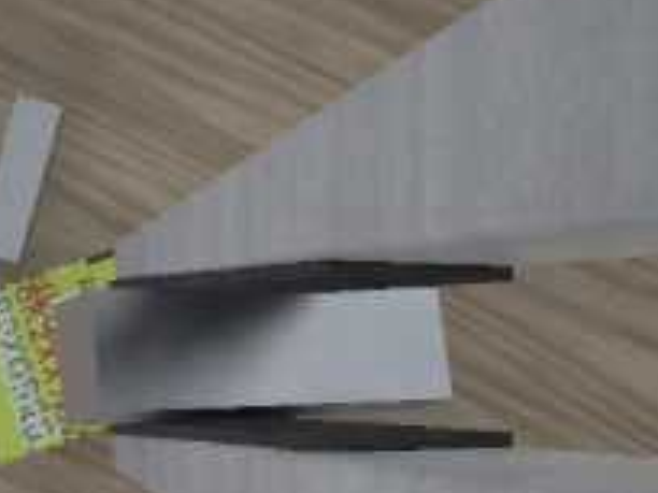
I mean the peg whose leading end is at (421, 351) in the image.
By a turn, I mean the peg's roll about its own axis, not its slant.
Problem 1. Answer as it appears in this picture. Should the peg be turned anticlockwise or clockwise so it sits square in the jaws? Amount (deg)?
11° clockwise
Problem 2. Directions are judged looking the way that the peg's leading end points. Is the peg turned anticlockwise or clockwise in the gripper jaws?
Anticlockwise
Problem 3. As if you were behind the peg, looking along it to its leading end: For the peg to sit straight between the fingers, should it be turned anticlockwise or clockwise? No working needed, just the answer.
Clockwise
